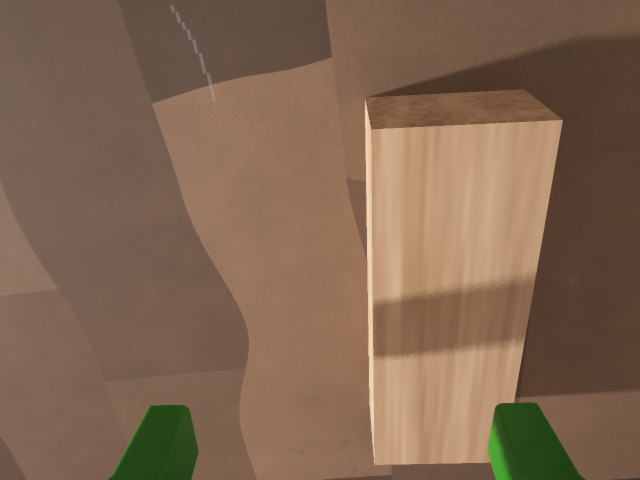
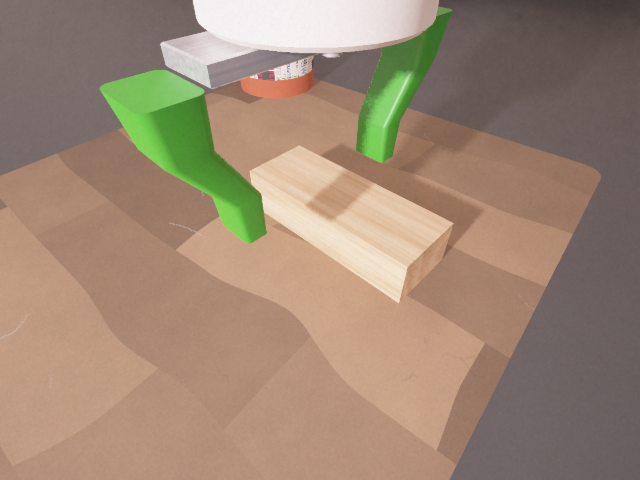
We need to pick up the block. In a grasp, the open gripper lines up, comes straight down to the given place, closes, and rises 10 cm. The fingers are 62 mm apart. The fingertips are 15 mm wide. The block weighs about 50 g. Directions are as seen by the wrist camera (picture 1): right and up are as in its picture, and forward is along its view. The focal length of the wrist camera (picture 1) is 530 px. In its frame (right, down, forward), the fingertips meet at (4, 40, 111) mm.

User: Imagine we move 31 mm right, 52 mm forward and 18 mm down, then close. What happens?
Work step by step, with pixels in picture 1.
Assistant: Open fingertips: (334, 427) and (537, 426)
Their height above the table: 9 mm
Way in: clear.
The fingers overlap it by 14 mm from their tips.
Width at the pads: 35 mm
Once gripped, the pads press on it head-on.
Weight: about 50 g
Center of mass: (441, 298), 48 mm horizontally from the middle of where it's gripped
The pads can hold that.
Answer: It's held firmly, and lifts cleanly.

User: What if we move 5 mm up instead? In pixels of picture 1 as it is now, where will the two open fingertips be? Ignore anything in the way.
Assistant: (194, 407) and (490, 404)

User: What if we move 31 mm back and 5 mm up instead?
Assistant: (146, 472) and (557, 471)
